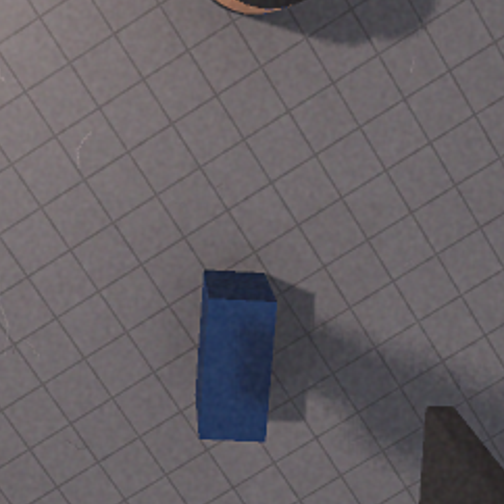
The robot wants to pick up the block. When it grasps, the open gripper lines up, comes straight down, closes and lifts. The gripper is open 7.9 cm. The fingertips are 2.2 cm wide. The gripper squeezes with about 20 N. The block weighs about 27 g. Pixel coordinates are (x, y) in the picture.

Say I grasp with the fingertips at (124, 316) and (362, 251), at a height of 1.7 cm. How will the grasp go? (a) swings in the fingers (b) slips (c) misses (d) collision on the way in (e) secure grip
e
